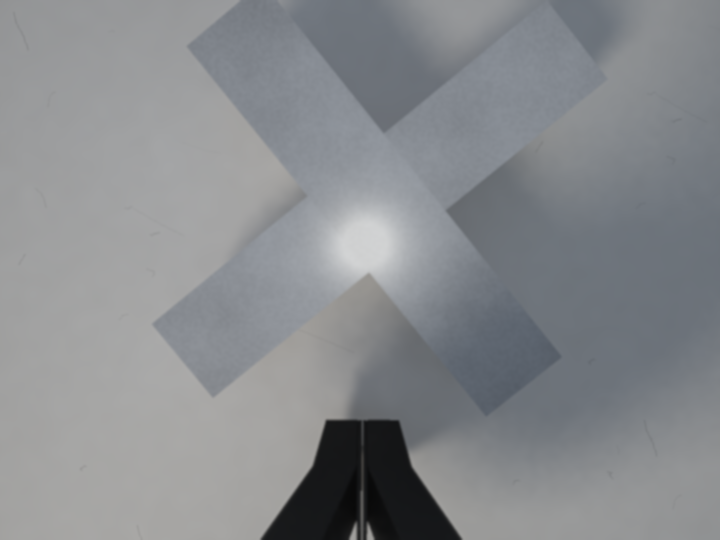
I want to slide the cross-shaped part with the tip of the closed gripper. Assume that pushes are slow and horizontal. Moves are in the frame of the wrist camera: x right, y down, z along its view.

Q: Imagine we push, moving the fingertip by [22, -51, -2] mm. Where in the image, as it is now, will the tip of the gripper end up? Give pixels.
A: [443, 256]

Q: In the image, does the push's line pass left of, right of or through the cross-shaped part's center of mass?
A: Right of it

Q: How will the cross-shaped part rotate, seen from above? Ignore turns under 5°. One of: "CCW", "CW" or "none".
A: CCW
